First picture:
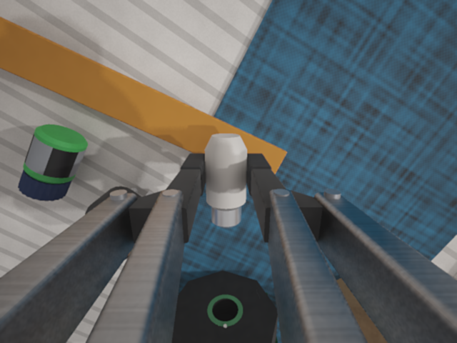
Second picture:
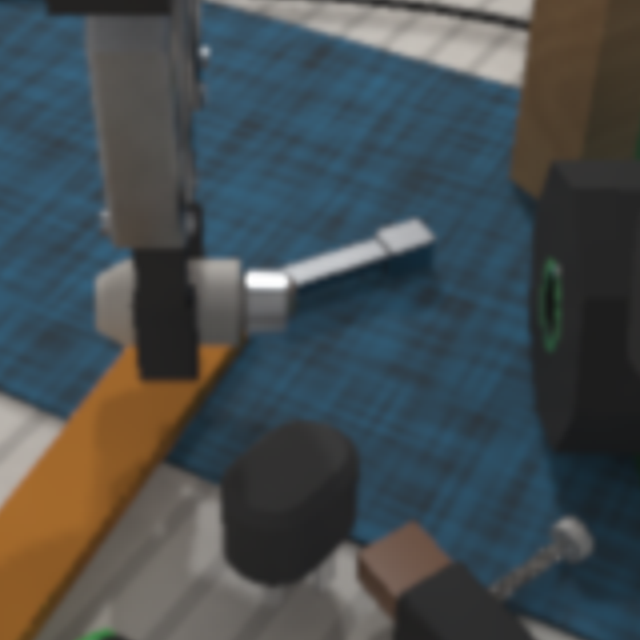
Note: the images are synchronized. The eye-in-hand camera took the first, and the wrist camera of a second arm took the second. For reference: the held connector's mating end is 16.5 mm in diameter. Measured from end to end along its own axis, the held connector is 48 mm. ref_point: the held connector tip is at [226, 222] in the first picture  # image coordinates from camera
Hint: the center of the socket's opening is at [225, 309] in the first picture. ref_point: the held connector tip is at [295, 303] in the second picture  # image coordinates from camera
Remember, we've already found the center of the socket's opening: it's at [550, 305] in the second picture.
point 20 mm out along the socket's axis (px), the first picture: [225, 284]
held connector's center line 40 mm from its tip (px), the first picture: [225, 152]
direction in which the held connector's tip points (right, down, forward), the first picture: [0.00, 0.95, 0.31]
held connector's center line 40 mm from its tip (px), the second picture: [133, 303]
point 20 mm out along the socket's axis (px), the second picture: [468, 305]
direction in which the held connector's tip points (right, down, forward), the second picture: [1.00, 0.00, -0.01]
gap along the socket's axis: 62 mm
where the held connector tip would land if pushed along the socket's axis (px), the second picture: [549, 304]
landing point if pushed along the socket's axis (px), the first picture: [226, 308]
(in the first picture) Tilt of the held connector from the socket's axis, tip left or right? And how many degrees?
0°
